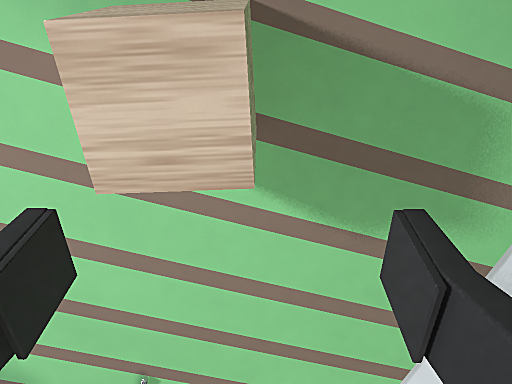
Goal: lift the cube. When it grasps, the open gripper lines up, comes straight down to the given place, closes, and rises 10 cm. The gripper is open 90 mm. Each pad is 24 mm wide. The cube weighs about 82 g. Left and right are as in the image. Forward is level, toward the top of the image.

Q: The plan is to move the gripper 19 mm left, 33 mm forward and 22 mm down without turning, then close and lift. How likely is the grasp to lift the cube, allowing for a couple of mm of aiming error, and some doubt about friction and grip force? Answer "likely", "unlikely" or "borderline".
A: borderline

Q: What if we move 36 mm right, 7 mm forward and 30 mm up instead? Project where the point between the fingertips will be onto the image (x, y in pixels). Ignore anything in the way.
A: [390, 311]

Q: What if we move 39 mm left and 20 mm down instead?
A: [113, 206]

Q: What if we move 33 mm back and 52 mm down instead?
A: [238, 230]
